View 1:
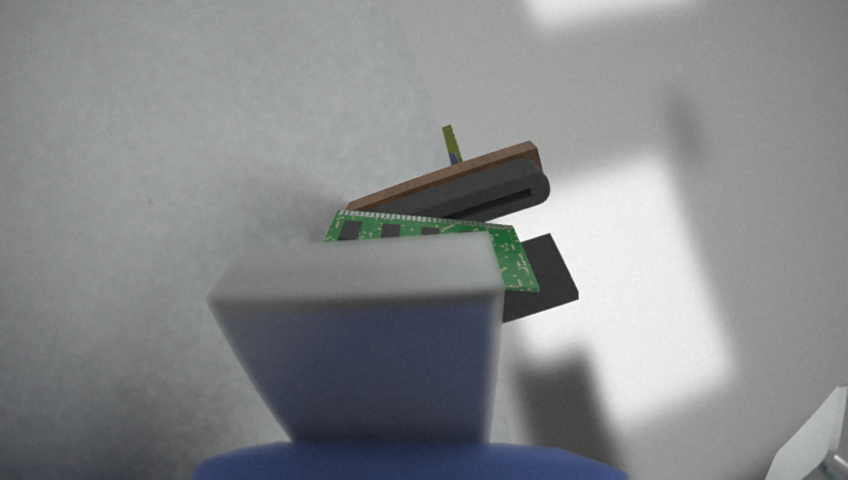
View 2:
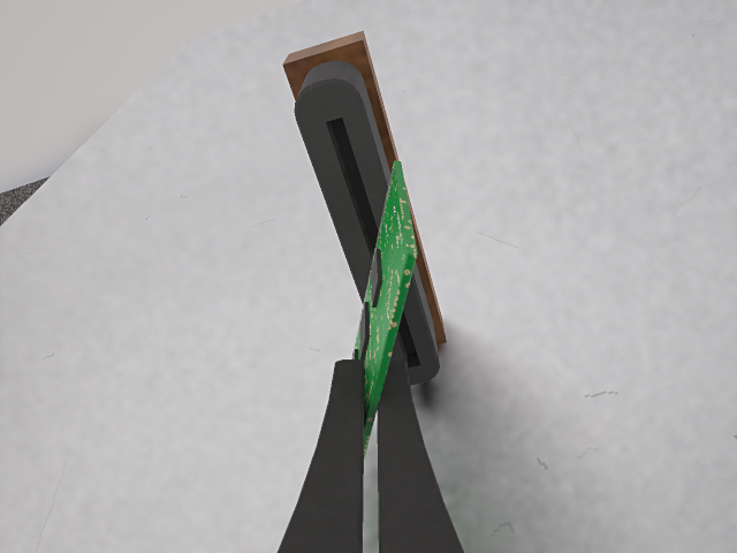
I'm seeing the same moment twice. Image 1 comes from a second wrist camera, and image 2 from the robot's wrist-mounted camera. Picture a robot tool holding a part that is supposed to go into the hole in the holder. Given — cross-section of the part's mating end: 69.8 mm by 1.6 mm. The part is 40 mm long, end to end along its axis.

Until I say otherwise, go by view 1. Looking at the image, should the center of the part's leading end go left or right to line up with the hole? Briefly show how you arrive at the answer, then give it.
Leading end at (426,218), hole at (446,219)
Gap along the axis ≈ 3.4 mm
Pushed straight in, it lands at (426,214)
Its miss has a component of 19.6 px left
Scale that way ≈ 2.5 px/mm
Offset = 19.6 / 2.5 = 7.8 mm
So: Right

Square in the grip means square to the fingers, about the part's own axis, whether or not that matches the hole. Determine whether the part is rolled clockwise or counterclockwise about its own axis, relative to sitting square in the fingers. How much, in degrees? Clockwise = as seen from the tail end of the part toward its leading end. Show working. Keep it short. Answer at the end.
Across its leading end, its midline runs from (341,211) to (509,226)
Square in the fingers, that would run from (342,225) to (511,213)
So it's rolled about 10° clockwise
So: 10° clockwise

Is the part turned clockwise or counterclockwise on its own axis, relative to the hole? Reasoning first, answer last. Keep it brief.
Across its leading end, its midline runs from (341,211) to (509,226)
Matched to the hole, that would run from (350,244) to (508,191)
So it's rolled about 26° clockwise
So: Clockwise

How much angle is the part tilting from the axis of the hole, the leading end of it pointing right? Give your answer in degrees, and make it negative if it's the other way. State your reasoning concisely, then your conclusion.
Leading end at (426,218)
10 mm back along its center line: (426,231)
If it were straight, that would be at (426,231)
The difference has a component of 0.2 px right
At about 2.74 px/mm, that's 0.2 / 2.74 = 0.1 mm
Its tail end leans asin(0.1 / 10) = 1° that way, so its leading end points left
So: -1

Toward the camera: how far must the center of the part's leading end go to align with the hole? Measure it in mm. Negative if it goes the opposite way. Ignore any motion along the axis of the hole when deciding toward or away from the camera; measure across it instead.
-2.5

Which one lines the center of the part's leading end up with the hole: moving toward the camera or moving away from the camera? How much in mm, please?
2.5 mm away

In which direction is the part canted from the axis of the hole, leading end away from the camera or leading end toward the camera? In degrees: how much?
1° toward
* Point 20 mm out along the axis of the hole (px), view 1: (448,245)
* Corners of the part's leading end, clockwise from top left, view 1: (341,209), (509,224), (508,228), (341,213)
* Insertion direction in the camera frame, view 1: [0.00, -0.51, 0.86]
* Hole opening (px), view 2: (379,259)
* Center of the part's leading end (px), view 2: (368,293)
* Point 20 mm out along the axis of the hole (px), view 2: (380,307)
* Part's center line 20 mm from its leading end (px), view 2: (369,345)
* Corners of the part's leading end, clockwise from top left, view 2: (392,166), (399,167), (350,393), (344,392)
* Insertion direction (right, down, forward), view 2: [0.00, -0.53, 0.85]
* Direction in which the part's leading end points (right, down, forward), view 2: [-0.02, -0.52, 0.85]
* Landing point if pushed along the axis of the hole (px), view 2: (368,286)
